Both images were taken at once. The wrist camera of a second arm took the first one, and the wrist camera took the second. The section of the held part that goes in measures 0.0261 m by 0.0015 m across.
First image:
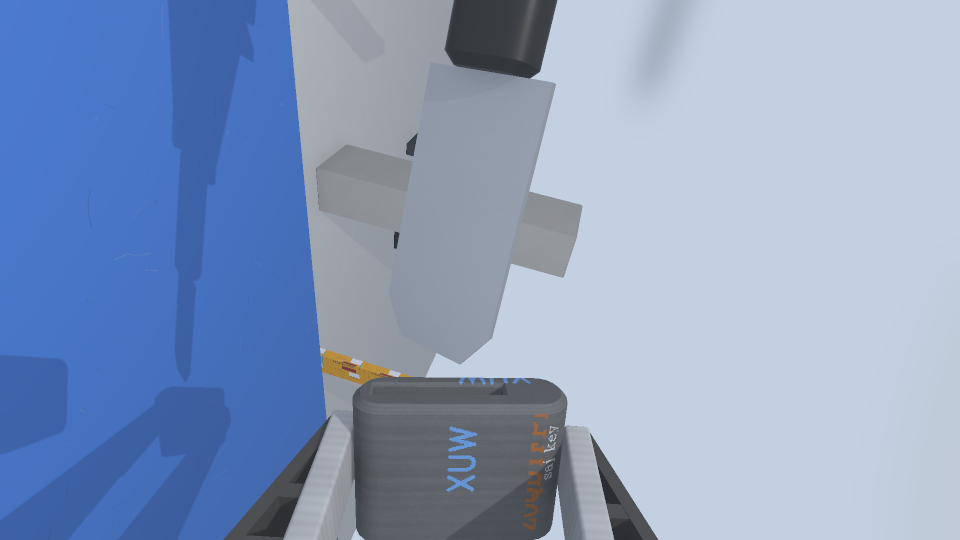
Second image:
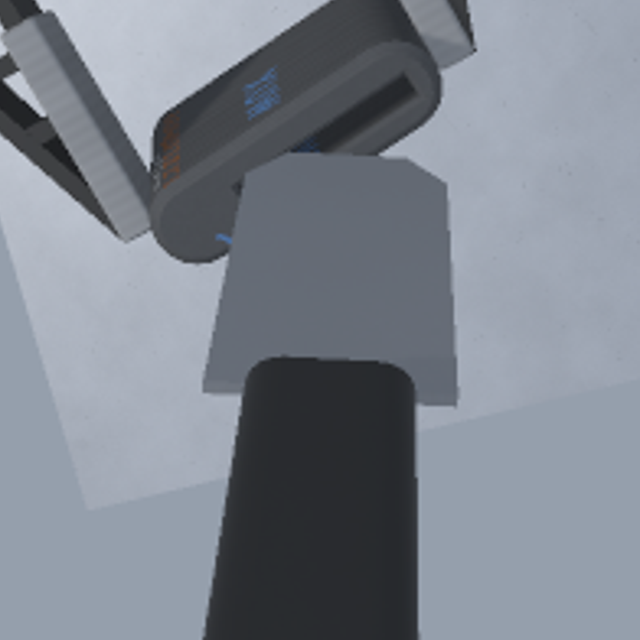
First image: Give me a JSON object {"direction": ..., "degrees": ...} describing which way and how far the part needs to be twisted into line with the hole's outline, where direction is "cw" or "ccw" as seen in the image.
{"direction": "ccw", "degrees": 36}
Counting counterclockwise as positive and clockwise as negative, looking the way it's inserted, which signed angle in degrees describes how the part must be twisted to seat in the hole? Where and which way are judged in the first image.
36°
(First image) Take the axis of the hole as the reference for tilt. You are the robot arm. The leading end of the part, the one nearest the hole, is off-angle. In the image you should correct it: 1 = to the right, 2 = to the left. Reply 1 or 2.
1
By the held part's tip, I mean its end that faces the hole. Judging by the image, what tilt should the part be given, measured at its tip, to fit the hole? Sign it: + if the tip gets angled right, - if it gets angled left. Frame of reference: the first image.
10°
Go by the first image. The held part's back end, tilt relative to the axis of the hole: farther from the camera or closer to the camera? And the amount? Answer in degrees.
0 degrees
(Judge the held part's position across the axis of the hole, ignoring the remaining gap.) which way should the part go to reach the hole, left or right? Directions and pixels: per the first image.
right
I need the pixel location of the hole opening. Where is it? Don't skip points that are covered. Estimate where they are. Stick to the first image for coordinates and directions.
[438, 388]
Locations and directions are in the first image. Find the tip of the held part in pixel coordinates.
[430, 348]
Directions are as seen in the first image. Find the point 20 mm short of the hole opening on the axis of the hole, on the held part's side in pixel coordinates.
[441, 303]
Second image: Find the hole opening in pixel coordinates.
[328, 142]
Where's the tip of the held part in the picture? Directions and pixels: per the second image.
[348, 157]
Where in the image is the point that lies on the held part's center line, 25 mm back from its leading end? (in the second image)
[341, 247]
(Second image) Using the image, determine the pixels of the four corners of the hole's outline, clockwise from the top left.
[237, 187], [405, 75], [420, 96], [253, 207]
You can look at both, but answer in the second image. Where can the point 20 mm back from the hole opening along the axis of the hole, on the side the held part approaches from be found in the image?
[342, 193]
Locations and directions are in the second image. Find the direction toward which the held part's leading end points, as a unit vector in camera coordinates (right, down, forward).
[0.03, -0.48, 0.88]
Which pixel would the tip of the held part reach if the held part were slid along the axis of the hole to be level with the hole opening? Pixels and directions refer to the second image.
[341, 134]
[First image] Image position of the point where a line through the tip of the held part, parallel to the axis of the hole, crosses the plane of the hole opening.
[429, 388]
